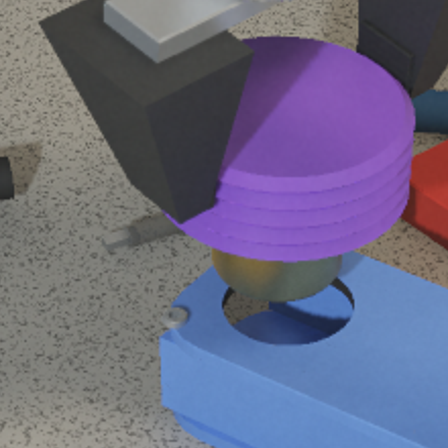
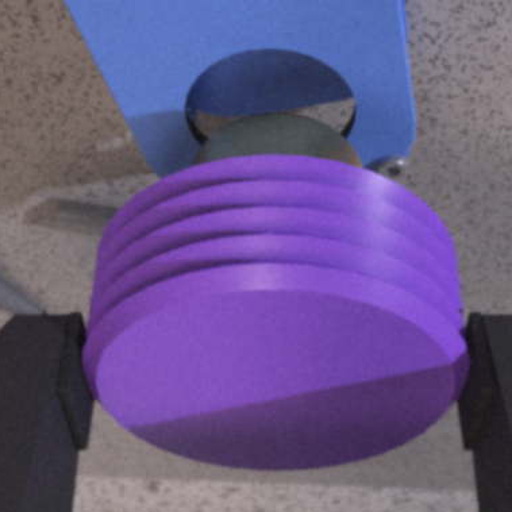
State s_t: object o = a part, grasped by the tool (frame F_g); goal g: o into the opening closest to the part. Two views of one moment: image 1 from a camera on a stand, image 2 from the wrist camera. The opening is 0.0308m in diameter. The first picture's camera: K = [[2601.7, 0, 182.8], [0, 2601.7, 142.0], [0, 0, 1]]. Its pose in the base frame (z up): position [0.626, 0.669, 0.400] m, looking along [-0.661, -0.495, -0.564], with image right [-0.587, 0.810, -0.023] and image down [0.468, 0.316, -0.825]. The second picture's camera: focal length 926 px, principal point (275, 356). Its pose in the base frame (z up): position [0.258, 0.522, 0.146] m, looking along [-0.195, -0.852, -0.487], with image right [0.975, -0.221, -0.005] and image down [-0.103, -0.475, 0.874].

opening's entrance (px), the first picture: (288, 304)
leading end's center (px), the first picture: (276, 262)
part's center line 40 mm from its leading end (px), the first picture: (283, 122)
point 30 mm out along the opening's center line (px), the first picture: (288, 199)
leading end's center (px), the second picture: (277, 173)
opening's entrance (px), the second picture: (270, 115)
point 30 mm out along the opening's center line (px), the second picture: (268, 251)
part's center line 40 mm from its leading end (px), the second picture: (275, 367)
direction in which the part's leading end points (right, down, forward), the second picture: [0.01, -0.85, 0.53]
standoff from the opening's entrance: 11.4 mm
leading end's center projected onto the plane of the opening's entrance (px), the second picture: (277, 124)
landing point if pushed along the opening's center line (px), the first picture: (276, 301)
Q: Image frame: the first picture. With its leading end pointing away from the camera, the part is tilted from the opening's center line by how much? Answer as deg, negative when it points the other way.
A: 2
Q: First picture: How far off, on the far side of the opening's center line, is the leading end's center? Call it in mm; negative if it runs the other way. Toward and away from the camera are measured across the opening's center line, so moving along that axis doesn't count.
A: 0.9
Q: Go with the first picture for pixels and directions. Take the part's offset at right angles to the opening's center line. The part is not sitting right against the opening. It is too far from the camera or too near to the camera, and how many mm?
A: Too far from the camera, by 0.9 mm.
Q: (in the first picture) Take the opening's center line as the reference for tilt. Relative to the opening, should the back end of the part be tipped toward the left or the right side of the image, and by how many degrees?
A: Toward the left side, 2 degrees
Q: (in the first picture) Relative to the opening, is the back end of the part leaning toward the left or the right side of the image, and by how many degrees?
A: Toward the right side, 2 degrees
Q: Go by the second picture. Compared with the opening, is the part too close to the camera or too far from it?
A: Too far
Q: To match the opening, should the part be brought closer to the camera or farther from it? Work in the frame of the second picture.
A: Closer
